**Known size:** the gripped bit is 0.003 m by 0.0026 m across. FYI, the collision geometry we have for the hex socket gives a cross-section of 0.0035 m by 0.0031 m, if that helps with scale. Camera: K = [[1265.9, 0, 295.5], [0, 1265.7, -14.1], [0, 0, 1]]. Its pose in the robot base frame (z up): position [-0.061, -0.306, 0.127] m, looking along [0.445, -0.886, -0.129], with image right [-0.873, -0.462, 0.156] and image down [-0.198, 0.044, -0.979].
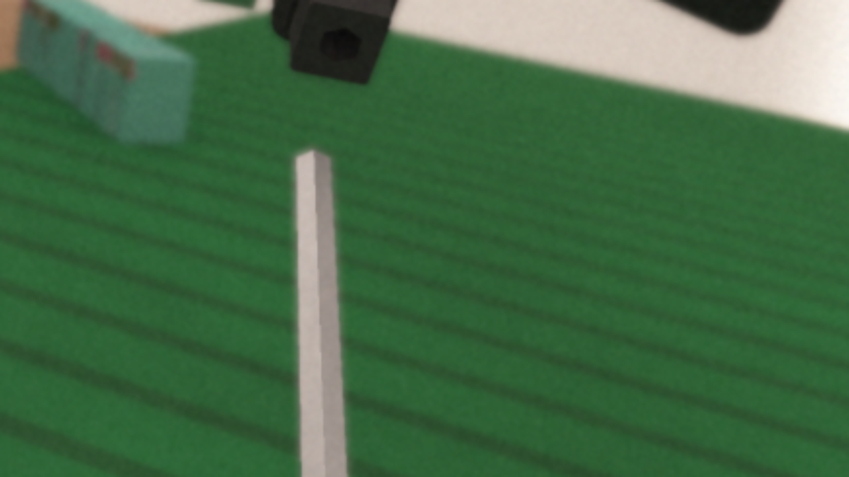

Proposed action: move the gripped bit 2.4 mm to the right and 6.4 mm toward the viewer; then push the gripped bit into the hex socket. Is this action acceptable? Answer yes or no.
No. Tilt the gripped bit's back end 3° away from the viewer, pivoting on its leading end. Twist it 14° clockwise, as seen from its back end. Then make that move, and slide it straight in.

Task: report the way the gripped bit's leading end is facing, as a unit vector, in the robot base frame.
[0.49, -0.76, 0.42]

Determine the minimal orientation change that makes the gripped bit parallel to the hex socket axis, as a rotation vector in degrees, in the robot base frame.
[-2, -1, 0]

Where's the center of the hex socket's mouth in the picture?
(340, 45)

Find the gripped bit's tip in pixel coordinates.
(313, 163)

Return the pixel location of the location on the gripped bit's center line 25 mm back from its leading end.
(322, 441)

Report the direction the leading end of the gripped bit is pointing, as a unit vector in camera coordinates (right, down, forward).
[-0.01, -0.54, 0.84]

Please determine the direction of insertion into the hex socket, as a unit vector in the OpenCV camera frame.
[0.00, -0.58, 0.81]

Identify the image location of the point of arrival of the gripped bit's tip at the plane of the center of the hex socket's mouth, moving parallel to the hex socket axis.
(312, 108)
